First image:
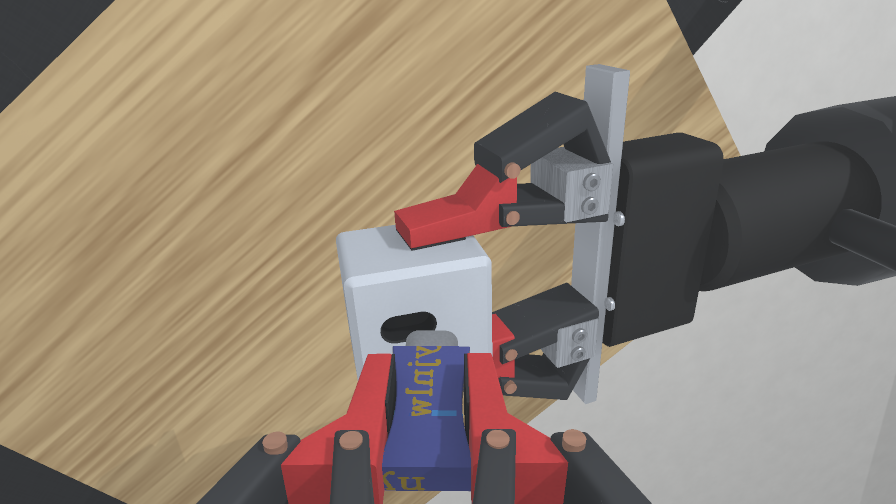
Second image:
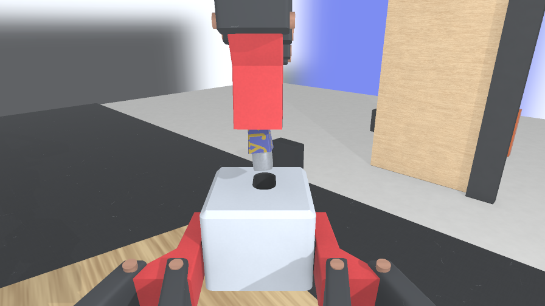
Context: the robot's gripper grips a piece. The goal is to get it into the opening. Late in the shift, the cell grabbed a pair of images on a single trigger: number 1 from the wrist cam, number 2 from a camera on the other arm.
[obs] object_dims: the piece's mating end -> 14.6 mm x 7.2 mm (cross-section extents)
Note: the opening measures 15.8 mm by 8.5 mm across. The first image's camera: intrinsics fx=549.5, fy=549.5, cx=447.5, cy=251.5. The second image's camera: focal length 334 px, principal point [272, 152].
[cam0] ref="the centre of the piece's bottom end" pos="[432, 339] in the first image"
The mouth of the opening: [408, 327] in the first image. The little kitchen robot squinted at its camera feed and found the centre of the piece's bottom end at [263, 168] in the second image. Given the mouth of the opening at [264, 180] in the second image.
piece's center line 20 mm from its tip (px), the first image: [429, 393]
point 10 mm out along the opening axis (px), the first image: [415, 347]
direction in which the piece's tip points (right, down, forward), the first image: [0.00, -0.54, 0.84]
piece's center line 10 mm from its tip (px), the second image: [261, 142]
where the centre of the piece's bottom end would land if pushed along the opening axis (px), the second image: [263, 186]
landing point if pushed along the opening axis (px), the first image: [426, 324]

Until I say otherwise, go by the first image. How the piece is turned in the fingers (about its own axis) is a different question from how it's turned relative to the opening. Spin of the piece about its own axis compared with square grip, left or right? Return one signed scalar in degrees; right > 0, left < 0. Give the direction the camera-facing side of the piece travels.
1

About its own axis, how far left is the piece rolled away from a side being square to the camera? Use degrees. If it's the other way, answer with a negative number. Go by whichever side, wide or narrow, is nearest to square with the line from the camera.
2

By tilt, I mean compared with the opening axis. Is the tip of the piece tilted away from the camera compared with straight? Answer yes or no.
no

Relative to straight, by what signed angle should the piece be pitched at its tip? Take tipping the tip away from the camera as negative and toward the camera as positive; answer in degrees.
-3°

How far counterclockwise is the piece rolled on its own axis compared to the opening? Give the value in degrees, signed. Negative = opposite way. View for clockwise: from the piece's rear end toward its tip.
-2

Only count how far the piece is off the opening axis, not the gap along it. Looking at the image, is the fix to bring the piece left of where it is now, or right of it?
The fix is to bring it left.

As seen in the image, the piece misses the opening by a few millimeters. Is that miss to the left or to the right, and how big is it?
To the right, 5.0 mm

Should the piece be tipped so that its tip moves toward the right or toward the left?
Its tip should move toward the left.
